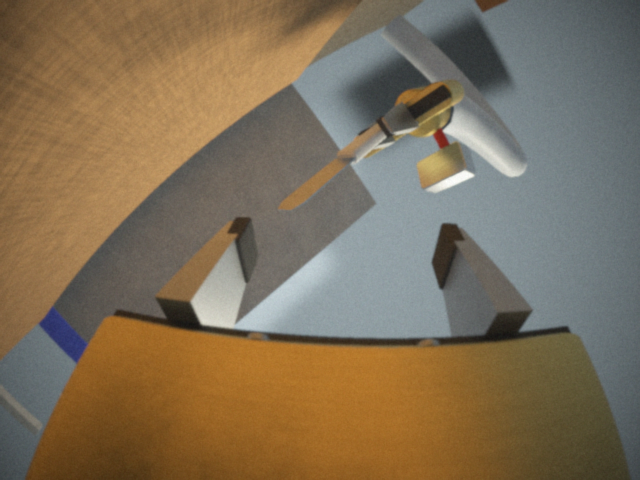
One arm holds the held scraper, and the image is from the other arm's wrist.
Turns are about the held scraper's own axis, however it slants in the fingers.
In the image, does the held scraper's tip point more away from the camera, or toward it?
toward
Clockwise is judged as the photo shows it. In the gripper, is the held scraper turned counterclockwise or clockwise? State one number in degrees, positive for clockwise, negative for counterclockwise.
26
